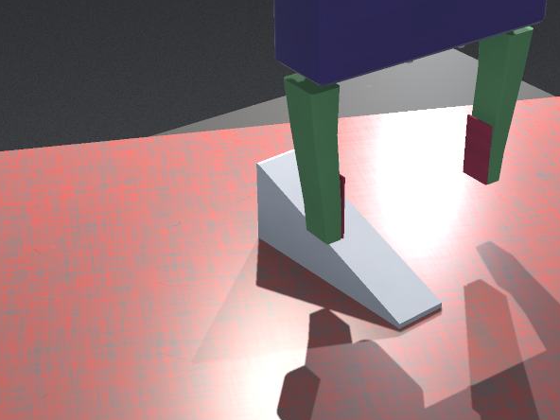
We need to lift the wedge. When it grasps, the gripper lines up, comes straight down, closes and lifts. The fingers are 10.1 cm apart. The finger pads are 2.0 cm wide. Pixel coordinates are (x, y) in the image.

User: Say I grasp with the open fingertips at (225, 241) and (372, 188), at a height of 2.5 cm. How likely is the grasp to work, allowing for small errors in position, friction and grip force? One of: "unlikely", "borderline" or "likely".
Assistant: likely
